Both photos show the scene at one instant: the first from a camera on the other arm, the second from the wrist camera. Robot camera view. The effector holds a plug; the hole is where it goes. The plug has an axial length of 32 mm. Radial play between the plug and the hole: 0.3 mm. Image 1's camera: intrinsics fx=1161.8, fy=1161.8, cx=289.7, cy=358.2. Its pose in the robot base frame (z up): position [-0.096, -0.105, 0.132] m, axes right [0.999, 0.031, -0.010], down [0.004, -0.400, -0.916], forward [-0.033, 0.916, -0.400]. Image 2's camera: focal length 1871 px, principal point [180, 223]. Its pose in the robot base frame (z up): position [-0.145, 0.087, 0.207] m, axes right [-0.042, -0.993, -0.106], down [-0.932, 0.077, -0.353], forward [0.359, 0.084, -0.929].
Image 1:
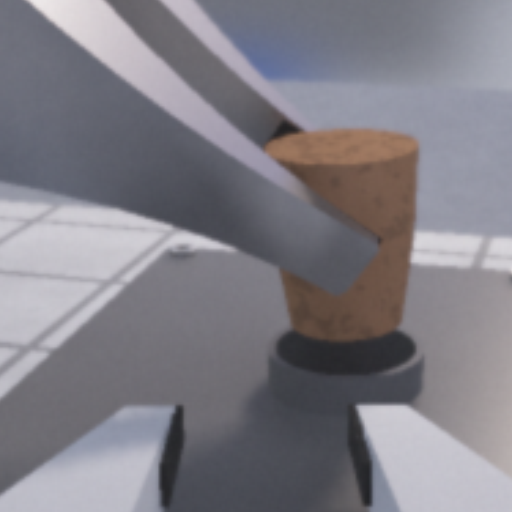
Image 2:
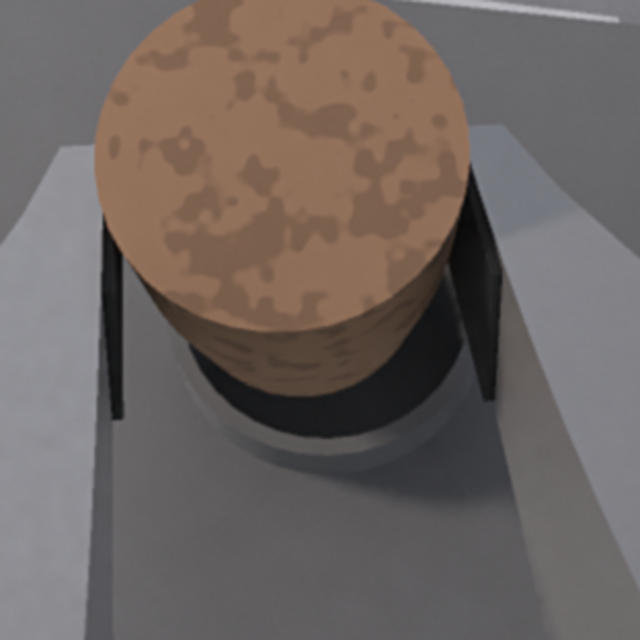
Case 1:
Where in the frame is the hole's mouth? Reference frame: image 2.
[325, 297]
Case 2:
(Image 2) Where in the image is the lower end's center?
[301, 281]
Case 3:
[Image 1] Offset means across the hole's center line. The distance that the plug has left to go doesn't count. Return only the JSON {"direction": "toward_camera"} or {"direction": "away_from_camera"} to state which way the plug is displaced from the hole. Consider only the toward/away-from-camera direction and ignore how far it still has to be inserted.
{"direction": "away_from_camera"}
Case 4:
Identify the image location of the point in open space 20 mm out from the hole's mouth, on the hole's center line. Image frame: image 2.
[316, 216]
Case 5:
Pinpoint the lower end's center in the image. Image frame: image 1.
[346, 319]
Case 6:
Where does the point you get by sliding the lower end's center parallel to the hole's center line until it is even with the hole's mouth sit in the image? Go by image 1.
[345, 342]
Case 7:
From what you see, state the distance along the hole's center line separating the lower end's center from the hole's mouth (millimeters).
4.5 mm
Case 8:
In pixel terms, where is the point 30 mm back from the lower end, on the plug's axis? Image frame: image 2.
[281, 159]
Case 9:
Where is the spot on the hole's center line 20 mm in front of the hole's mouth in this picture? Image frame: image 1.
[346, 240]
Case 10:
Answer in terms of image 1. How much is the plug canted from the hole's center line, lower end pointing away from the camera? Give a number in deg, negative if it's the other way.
0
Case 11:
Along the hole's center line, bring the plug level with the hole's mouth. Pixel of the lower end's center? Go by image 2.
[303, 298]
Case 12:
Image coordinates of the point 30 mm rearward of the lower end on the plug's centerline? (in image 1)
[341, 155]
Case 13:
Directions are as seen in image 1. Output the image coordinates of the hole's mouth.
[345, 346]
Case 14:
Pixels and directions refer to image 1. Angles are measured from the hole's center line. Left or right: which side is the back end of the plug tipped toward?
Left
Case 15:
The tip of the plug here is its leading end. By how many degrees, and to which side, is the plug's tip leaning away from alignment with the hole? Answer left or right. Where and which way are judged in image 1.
2 degrees, right
